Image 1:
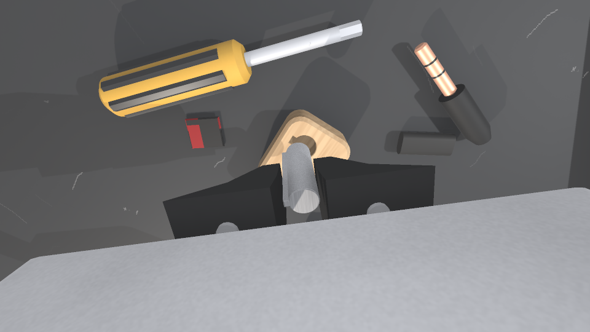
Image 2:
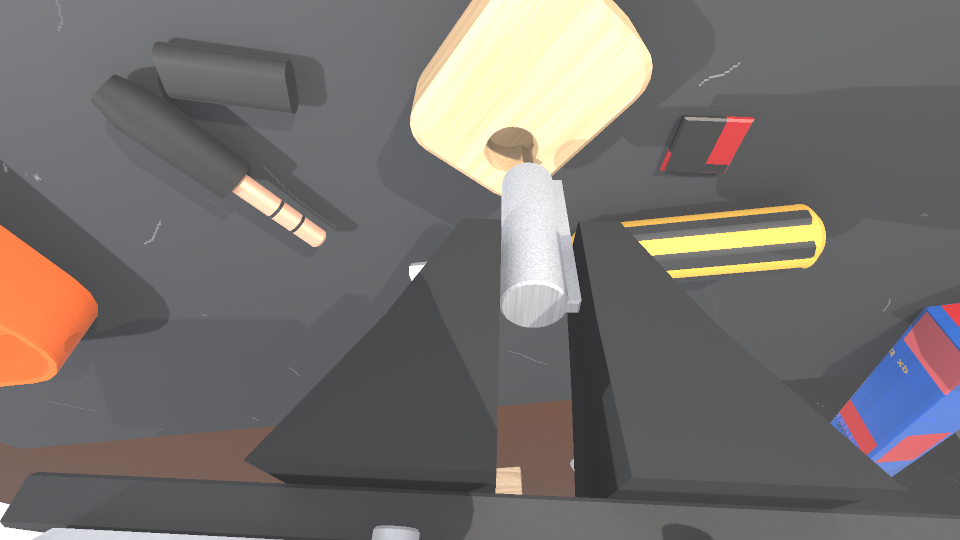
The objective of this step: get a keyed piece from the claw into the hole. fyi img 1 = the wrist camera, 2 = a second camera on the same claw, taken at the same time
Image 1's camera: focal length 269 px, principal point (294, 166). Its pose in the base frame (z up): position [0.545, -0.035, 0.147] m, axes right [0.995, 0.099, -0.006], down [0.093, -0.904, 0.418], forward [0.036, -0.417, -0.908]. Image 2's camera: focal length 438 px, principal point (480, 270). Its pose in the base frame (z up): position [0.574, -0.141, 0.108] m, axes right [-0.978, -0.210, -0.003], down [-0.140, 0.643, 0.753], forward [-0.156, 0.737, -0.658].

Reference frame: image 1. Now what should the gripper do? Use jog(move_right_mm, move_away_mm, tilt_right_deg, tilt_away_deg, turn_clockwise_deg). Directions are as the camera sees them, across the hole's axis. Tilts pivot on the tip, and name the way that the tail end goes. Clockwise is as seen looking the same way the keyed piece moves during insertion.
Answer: jog(3.2, 1.2, -3, -6, 39)
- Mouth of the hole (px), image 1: (304, 147)
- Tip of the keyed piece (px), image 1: (297, 152)
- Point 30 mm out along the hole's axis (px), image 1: (305, 172)
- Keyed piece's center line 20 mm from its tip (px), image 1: (300, 175)
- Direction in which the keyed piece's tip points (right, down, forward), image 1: [-0.05, -0.51, 0.86]
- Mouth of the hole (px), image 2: (511, 151)
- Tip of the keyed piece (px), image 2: (527, 184)
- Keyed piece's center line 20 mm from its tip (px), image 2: (530, 239)
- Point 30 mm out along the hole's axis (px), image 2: (518, 240)
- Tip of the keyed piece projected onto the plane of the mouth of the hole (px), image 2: (524, 156)
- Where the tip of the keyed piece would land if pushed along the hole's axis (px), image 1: (297, 145)
